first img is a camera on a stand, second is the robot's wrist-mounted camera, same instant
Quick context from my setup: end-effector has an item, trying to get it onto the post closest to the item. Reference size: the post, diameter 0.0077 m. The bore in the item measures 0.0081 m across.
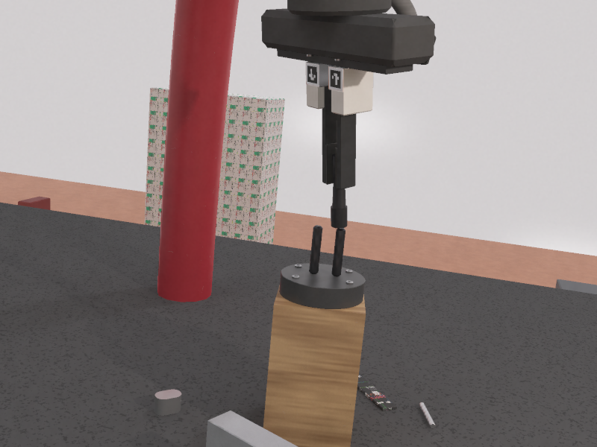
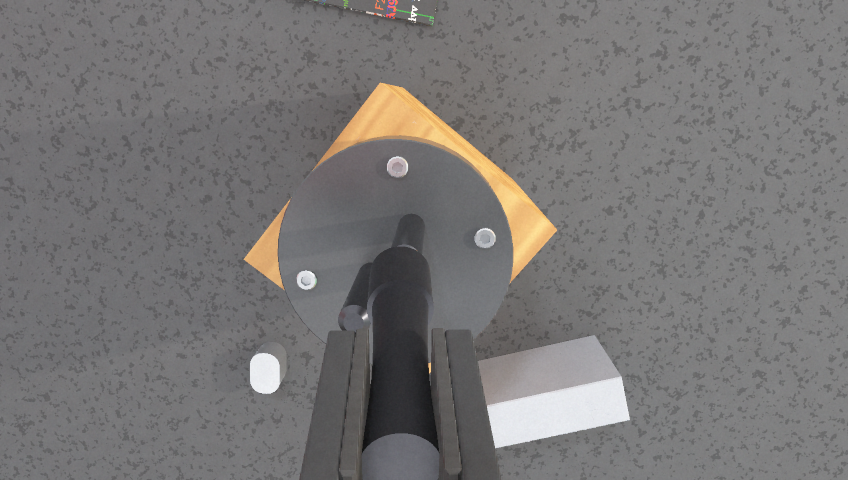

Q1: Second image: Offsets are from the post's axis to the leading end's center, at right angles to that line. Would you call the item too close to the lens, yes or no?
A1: No
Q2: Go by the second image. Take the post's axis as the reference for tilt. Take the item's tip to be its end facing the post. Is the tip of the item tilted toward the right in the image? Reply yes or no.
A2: no
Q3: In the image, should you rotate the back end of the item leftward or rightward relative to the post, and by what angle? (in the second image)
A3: Leftward, 5°
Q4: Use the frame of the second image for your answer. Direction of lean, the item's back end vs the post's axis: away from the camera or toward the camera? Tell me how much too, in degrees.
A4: Away, 9 deg
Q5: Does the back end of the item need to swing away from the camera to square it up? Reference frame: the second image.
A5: No
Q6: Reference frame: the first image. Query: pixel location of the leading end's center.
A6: (339,225)
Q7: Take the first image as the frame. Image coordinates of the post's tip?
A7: (341,228)
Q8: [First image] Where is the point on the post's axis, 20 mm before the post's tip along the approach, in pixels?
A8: (343,203)
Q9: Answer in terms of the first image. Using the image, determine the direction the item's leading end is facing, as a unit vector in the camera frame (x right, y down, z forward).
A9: [0.02, 0.93, 0.36]
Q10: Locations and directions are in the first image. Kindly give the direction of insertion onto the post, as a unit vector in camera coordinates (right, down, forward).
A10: [-0.09, 0.97, 0.21]
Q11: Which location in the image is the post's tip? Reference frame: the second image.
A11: (404,262)
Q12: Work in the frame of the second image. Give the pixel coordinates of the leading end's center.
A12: (400,273)
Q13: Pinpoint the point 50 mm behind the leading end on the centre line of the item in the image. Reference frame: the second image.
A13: (400,425)
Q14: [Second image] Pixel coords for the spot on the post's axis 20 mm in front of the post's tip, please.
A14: (398,290)
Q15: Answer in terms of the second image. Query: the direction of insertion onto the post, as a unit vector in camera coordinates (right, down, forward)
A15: [0.02, -0.23, 0.97]
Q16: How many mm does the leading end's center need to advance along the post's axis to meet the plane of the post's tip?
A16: 2.0 mm
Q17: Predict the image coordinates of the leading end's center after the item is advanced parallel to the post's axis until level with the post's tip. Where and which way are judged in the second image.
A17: (400,270)
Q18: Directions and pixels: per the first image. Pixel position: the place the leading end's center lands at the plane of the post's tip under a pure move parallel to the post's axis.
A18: (338,228)
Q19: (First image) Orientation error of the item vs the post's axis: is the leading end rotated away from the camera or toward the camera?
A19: Away
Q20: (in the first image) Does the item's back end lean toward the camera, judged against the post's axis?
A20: Yes
